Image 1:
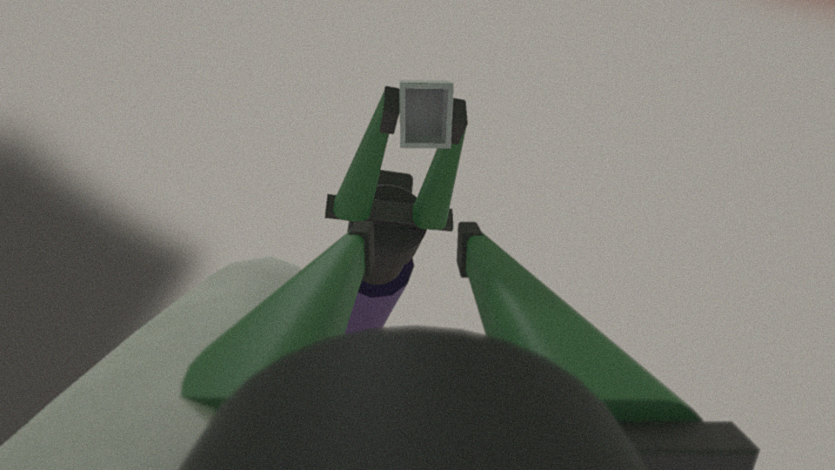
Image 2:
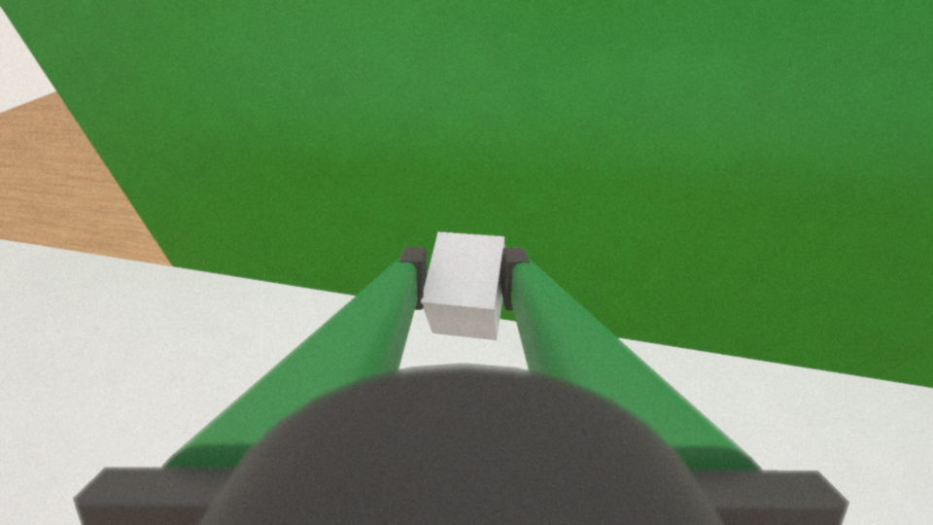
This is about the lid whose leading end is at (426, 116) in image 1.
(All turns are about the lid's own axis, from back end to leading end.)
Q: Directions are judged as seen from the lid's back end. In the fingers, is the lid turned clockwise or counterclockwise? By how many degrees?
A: Clockwise, 9.1°
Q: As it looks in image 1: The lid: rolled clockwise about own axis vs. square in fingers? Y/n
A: No
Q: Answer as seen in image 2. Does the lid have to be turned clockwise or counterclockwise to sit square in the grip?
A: Counterclockwise
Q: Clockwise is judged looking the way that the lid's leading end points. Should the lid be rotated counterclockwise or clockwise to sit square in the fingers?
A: Counterclockwise
